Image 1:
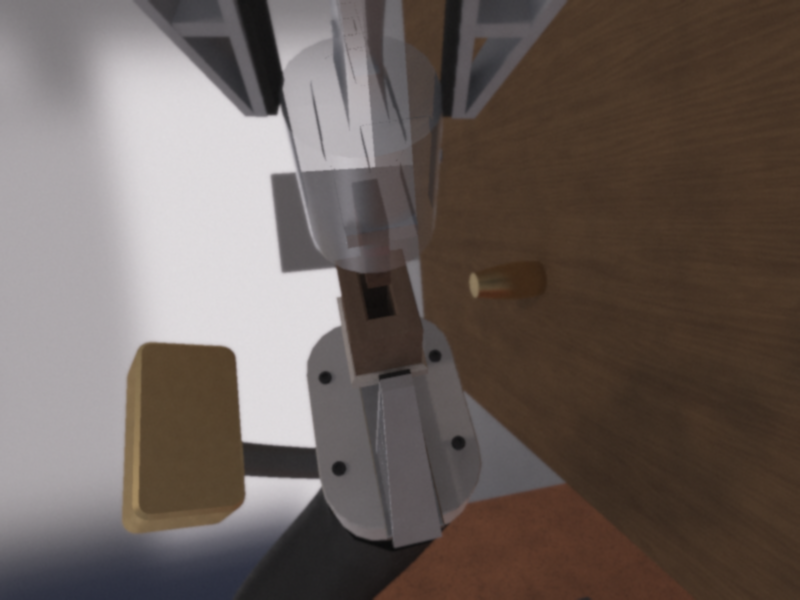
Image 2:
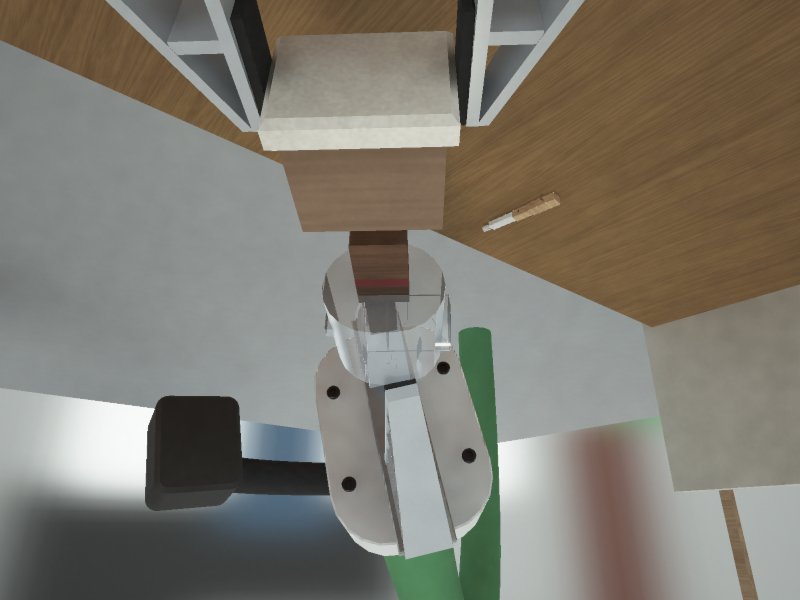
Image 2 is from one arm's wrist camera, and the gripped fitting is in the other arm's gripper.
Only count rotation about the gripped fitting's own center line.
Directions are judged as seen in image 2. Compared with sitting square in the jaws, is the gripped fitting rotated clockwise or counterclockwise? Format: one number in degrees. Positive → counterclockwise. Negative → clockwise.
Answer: -13

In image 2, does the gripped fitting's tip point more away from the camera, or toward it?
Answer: Toward
